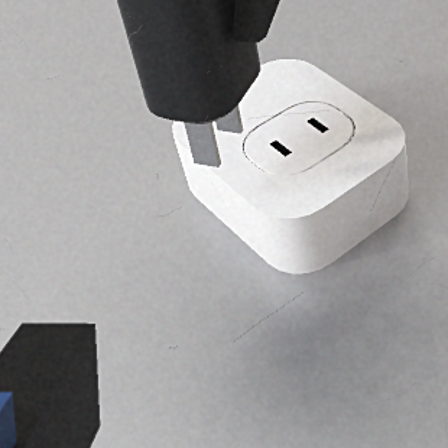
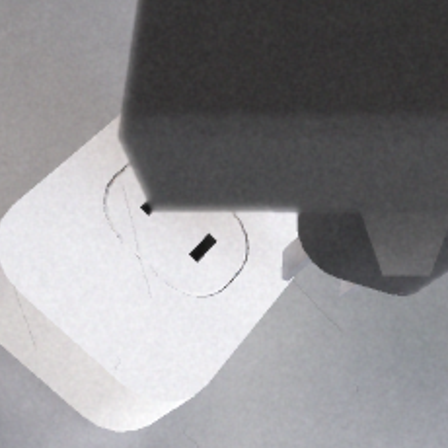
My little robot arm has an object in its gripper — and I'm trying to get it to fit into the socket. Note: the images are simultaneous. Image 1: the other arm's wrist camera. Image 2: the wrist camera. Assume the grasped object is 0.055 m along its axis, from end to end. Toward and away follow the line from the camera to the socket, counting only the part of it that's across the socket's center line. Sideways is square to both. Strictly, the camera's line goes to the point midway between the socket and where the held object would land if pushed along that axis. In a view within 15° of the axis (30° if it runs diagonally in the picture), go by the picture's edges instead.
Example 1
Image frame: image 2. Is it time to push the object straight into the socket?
No. Tilt the object's top 2° down in the image, pivoting on its lower end. Twist it 31° clockwise, as seen from its top. Move the object 24 mm up in the image and 6 mm closer to the camera. Then push it straight in.

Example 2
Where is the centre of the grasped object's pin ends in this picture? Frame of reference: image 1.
(219, 147)

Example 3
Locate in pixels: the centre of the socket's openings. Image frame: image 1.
(299, 136)

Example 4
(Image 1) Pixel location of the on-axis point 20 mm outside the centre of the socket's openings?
(289, 78)

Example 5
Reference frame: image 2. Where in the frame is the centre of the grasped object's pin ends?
(314, 275)

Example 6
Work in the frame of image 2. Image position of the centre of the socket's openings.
(179, 224)

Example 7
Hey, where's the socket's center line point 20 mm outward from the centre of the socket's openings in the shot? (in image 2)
(225, 178)

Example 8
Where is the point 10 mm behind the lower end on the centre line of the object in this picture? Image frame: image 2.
(340, 253)

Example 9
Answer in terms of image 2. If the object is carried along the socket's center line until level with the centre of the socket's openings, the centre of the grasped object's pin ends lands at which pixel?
(276, 302)

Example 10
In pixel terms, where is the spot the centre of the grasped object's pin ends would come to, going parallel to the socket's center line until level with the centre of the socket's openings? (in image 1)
(230, 189)

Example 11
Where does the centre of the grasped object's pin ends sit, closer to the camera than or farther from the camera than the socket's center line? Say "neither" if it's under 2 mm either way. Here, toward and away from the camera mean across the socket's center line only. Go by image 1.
Closer

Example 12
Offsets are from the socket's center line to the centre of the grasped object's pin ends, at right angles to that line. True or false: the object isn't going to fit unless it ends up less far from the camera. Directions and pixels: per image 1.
False
